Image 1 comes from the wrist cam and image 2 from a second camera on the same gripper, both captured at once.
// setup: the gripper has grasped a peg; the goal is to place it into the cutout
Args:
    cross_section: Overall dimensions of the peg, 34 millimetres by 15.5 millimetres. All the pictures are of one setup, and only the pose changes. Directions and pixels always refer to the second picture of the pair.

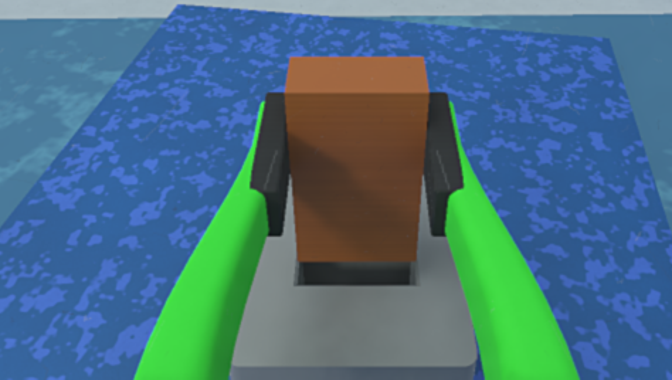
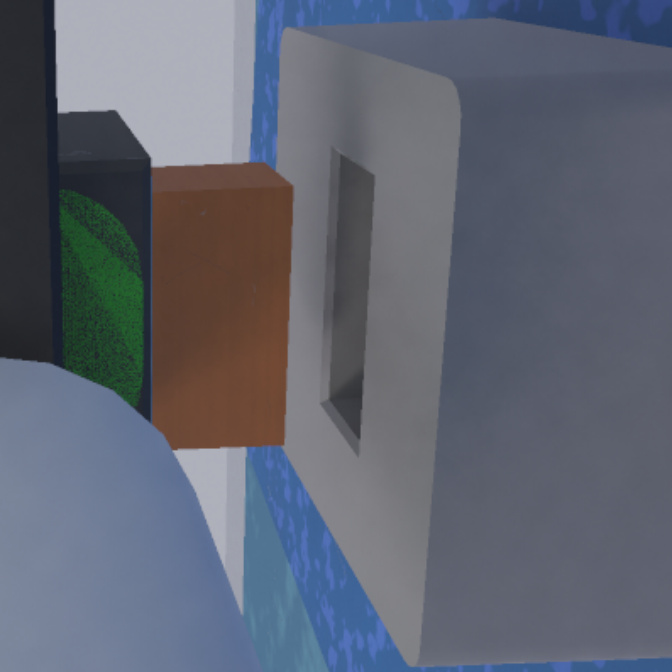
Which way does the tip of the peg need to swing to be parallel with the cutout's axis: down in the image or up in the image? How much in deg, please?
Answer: 0°
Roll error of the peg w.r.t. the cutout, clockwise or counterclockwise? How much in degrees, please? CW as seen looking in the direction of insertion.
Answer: 0°
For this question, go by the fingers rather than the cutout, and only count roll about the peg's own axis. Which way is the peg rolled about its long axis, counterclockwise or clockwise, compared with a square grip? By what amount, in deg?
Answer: 0°
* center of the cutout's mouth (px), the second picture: (344, 298)
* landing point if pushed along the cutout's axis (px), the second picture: (344, 298)
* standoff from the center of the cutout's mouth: 9 mm

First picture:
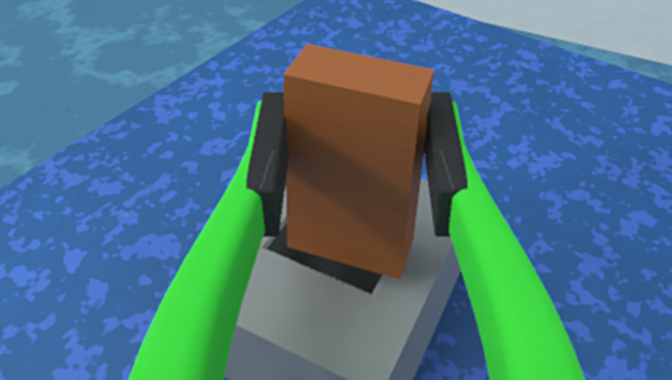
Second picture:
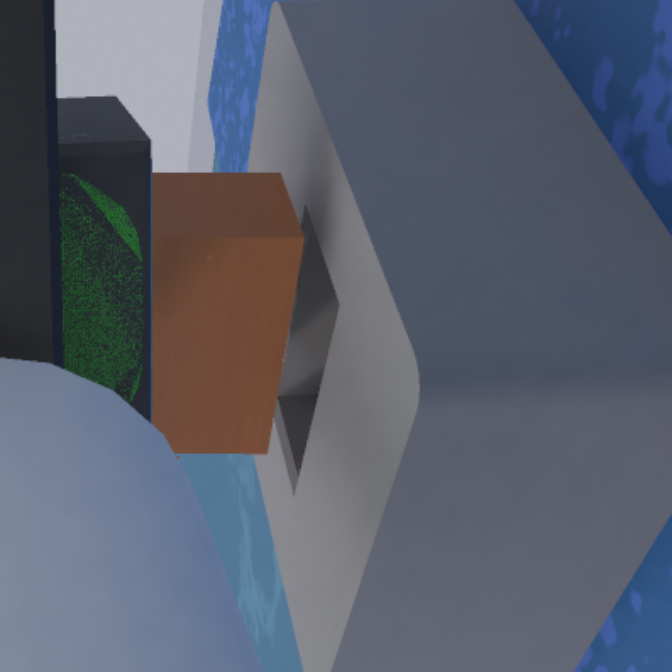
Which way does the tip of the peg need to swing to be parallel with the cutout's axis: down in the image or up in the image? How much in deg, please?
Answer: up, 3°
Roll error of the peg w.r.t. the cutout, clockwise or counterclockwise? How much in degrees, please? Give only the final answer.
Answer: counterclockwise, 9°
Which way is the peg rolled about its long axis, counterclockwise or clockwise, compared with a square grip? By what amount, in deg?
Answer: clockwise, 18°
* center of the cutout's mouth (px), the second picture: (299, 356)
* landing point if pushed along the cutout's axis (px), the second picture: (303, 315)
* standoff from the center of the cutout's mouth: 4 mm

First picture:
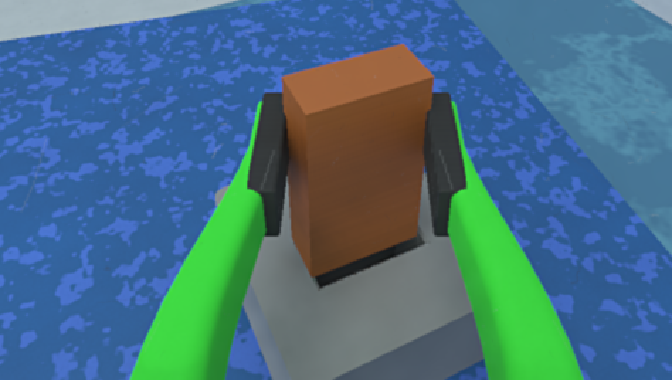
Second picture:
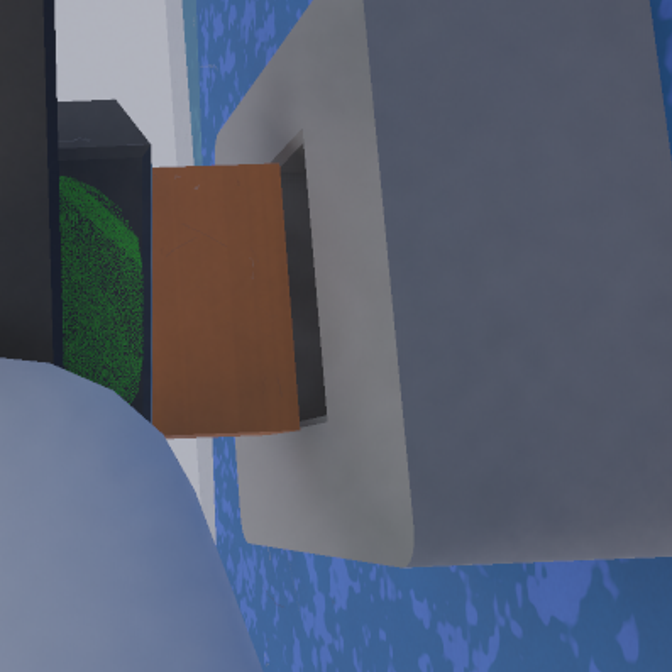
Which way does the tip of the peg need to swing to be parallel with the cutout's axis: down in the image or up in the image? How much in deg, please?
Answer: 0°
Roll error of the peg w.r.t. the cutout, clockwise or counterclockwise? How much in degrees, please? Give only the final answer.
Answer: clockwise, 1°
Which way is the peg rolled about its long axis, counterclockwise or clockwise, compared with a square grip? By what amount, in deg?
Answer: counterclockwise, 26°
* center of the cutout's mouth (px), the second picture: (293, 285)
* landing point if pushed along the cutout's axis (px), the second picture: (292, 303)
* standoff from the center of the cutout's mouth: 3 mm

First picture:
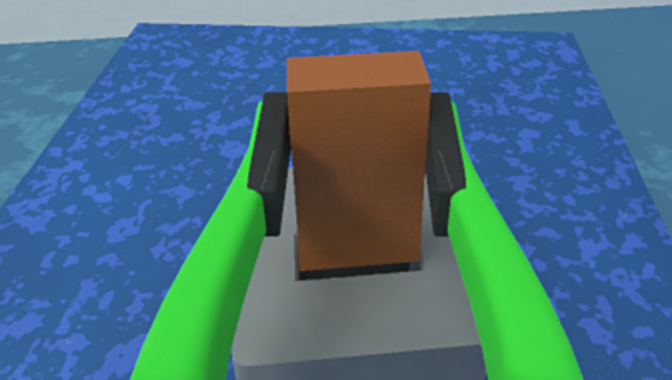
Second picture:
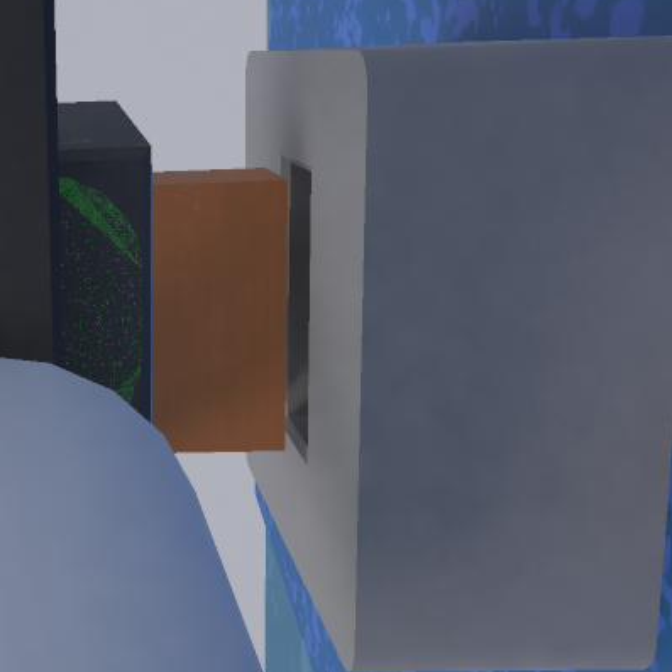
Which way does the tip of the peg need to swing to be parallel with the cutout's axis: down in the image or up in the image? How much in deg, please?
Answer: 0°
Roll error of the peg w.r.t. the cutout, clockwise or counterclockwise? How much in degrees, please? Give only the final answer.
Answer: 0°
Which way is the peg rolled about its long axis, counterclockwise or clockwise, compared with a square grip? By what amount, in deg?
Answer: counterclockwise, 6°
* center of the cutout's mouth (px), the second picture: (293, 304)
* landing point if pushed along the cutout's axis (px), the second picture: (293, 304)
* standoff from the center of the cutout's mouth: 2 mm

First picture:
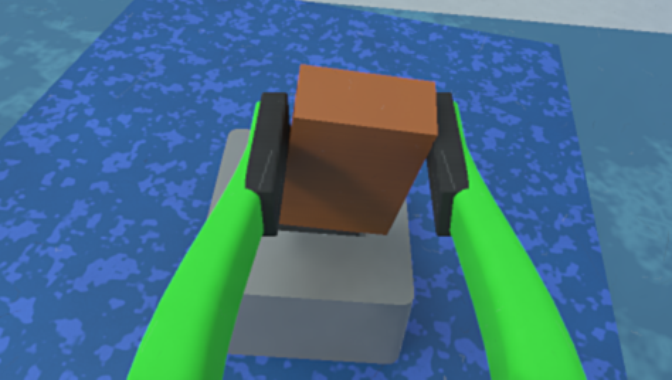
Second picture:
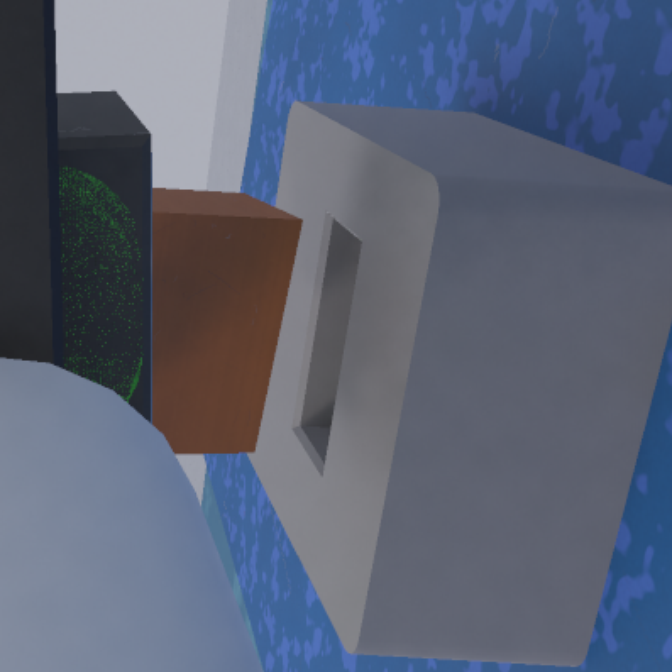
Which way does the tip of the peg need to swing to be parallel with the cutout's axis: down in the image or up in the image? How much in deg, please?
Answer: down, 2°
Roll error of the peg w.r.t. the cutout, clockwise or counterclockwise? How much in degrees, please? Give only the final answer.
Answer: 0°
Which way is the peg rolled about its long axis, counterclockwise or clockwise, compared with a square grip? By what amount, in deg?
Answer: clockwise, 2°
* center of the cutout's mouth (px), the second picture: (324, 341)
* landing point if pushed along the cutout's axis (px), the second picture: (350, 327)
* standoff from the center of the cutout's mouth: 15 mm

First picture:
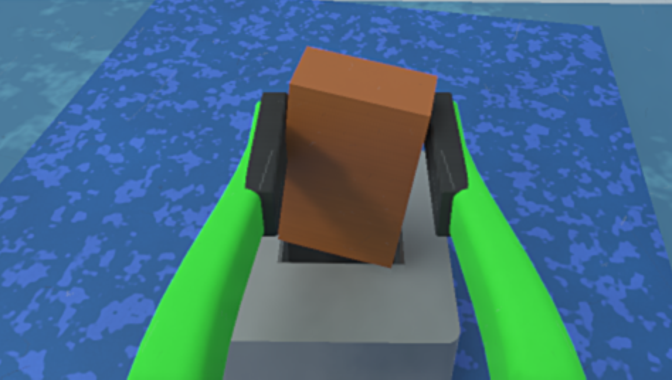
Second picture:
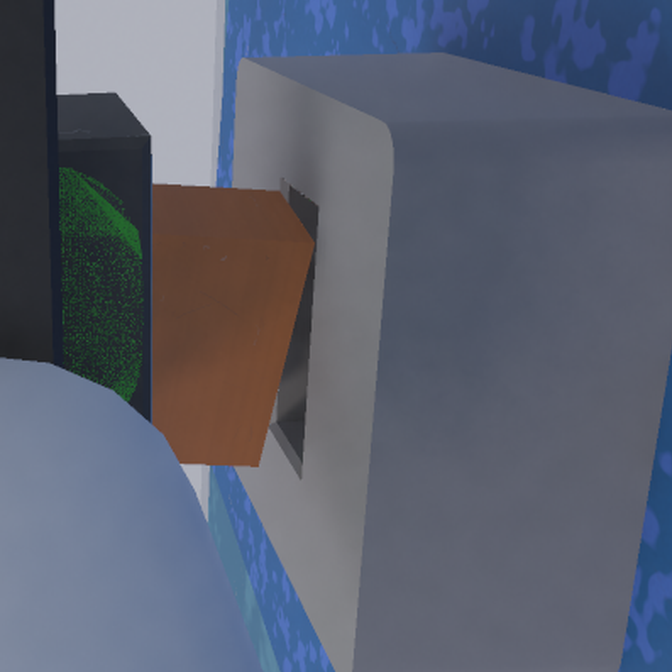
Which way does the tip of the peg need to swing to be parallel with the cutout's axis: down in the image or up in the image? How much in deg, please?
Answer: up, 4°
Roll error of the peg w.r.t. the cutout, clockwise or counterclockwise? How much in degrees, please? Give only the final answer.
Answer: clockwise, 12°
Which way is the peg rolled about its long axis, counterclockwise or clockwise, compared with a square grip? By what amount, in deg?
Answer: clockwise, 12°
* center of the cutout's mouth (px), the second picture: (290, 325)
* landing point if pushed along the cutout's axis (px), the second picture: (291, 329)
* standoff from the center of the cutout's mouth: 3 mm
